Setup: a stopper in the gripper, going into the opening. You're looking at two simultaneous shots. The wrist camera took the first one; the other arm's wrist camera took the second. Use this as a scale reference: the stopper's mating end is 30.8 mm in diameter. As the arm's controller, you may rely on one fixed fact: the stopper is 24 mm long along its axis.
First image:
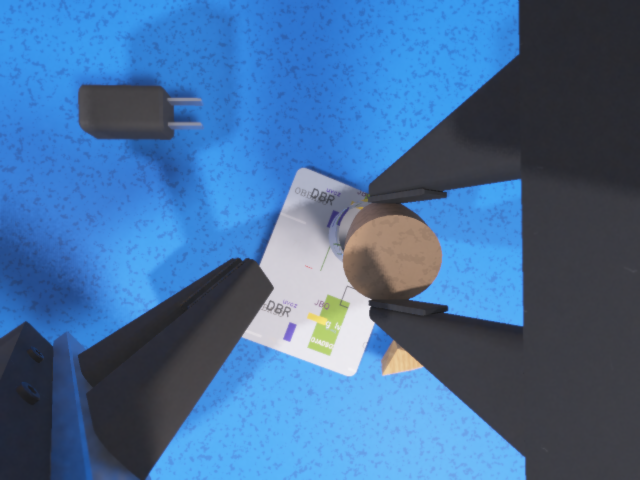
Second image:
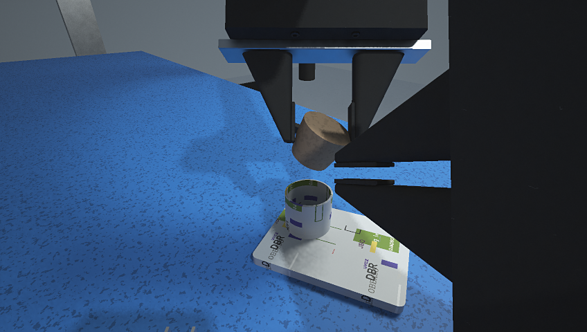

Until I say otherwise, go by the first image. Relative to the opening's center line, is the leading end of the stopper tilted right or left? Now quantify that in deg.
right, 7°
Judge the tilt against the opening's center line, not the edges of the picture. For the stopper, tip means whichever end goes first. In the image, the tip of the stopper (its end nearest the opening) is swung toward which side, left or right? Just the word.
right
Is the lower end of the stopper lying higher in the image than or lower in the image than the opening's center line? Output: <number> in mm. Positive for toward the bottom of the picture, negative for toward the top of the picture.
0
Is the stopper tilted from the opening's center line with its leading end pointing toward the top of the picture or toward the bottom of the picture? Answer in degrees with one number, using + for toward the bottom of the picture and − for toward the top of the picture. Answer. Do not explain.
-26
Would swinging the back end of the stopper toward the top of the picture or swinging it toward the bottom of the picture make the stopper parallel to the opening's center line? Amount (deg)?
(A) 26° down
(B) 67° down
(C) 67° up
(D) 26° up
D
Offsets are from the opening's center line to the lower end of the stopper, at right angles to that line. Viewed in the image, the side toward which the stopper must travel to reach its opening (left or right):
Right
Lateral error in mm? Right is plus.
-2 mm
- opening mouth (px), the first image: (371, 234)
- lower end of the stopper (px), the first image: (383, 232)
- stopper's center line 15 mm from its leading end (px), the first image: (388, 249)
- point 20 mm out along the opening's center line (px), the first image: (382, 233)
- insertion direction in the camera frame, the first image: [-0.09, 0.03, 1.00]
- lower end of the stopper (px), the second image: (309, 156)
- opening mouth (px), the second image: (308, 191)
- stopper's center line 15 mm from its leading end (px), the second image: (320, 139)
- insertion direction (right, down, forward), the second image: [0.00, 0.87, 0.49]
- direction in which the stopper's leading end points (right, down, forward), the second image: [-0.43, 0.71, 0.55]
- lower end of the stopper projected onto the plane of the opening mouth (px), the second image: (308, 193)
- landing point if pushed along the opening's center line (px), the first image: (367, 234)
